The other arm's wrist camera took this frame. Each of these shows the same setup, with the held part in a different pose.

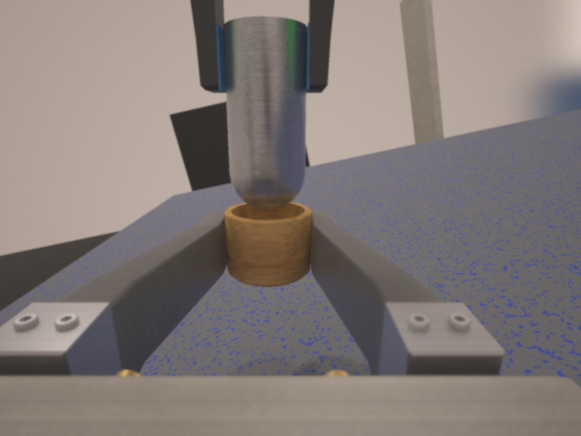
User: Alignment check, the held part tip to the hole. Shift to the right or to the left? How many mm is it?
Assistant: 0 mm
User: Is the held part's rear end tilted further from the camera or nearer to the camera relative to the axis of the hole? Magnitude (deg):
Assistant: 0°
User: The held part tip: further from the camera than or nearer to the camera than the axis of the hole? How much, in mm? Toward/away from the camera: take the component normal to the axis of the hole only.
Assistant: 0 mm
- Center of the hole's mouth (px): [268, 210]

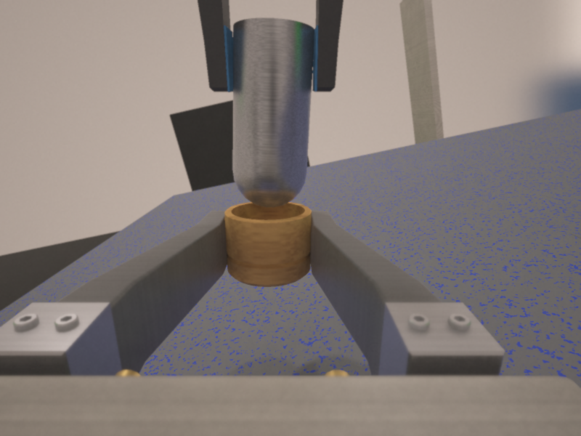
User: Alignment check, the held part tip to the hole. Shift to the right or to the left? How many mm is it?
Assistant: 0 mm
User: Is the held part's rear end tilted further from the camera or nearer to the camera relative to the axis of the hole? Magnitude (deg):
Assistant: 0°
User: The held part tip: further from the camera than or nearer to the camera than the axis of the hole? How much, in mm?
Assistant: Further, 3 mm
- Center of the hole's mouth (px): [268, 210]

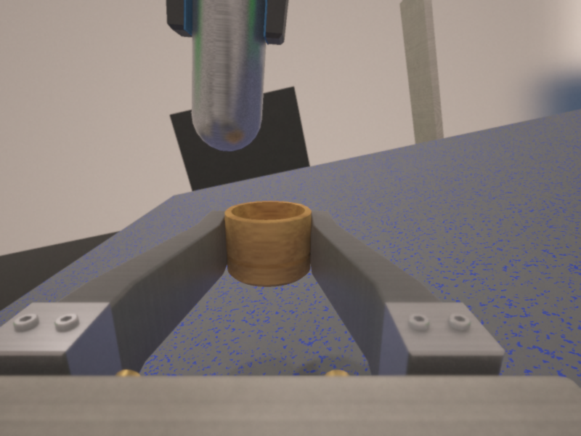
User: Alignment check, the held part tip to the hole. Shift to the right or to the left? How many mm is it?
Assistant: Right, 18 mm
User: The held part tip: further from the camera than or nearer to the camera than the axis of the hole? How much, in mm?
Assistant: Further, 21 mm
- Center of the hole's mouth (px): [268, 210]
